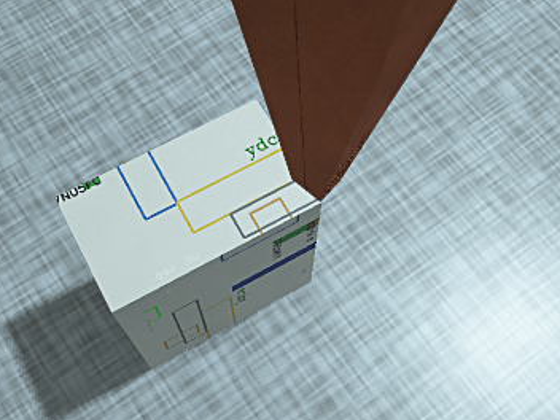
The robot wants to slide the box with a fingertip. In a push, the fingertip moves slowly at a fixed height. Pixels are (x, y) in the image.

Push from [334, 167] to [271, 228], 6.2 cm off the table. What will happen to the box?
It slides, and turns clockwise by about 10° (seen from above).
